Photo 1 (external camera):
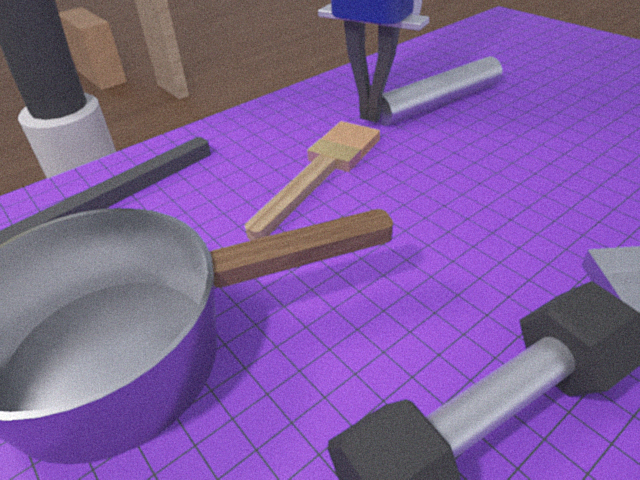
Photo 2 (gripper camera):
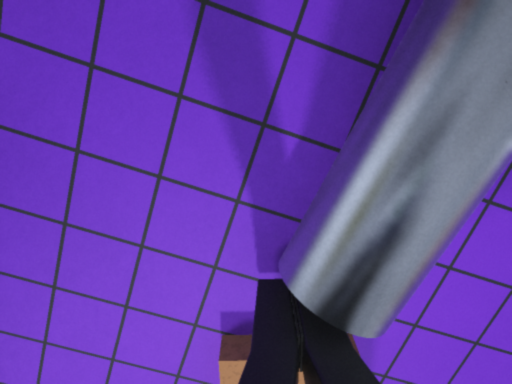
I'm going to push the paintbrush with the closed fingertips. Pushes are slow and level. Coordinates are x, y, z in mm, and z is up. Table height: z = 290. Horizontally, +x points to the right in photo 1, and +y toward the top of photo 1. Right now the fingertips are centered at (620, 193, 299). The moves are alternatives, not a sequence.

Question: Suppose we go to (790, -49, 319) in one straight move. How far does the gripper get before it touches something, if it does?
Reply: All the way

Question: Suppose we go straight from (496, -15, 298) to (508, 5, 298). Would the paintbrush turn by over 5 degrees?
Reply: No

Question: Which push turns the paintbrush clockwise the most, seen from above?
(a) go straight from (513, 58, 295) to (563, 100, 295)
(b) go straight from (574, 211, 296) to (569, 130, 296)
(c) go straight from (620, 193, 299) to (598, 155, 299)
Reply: (b)
